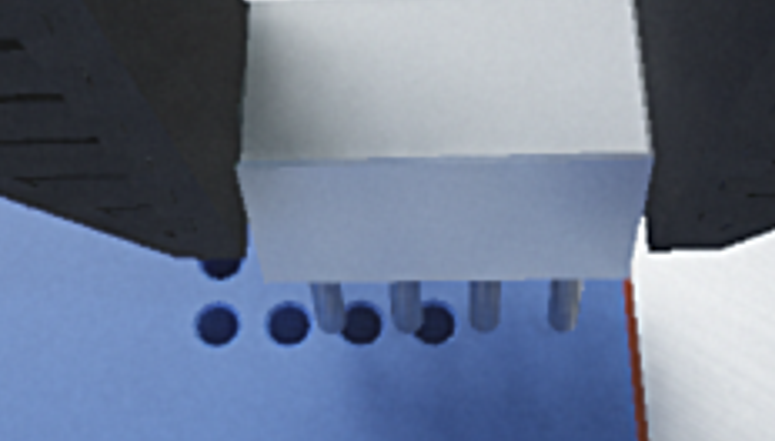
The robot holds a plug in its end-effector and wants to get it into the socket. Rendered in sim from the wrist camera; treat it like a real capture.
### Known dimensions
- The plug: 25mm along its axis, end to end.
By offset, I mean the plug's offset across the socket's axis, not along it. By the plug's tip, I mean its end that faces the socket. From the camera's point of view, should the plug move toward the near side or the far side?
Toward the far side.
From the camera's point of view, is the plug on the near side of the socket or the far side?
The near side.
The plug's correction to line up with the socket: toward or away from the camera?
Away
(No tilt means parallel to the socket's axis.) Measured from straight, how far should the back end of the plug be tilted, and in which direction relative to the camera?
3°, toward the camera
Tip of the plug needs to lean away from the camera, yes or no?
Yes
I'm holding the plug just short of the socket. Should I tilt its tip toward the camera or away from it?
Away from the camera.
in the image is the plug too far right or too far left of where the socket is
too far right
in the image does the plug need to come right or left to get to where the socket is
left
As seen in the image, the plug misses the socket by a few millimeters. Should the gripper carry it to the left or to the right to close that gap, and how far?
To the left, 8.2 mm
